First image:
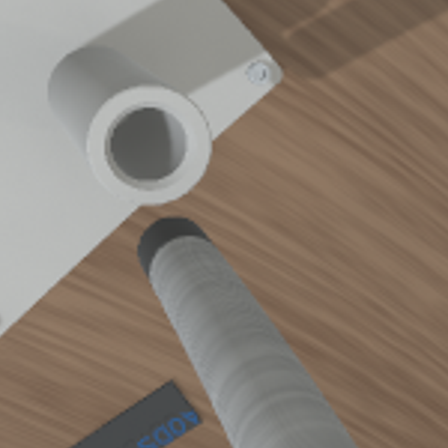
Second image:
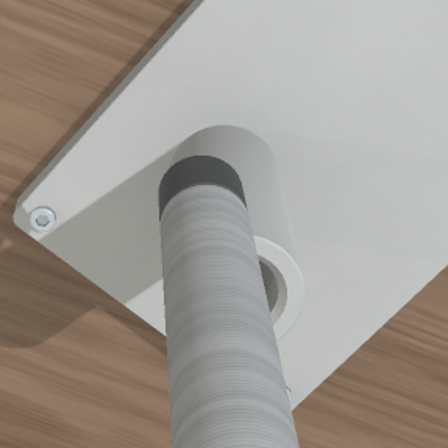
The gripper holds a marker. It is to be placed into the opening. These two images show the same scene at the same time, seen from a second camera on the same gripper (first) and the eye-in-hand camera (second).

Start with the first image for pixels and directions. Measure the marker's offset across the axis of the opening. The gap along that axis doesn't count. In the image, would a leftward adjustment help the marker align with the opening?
Yes
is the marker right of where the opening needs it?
yes
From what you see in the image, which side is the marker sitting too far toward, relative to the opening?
The right
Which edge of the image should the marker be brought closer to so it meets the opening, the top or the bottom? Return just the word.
top
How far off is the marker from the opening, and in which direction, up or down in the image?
19.9 mm down
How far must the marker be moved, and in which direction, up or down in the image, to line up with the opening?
19.9 mm up
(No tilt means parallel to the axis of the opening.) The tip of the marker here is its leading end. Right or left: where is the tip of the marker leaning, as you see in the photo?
right
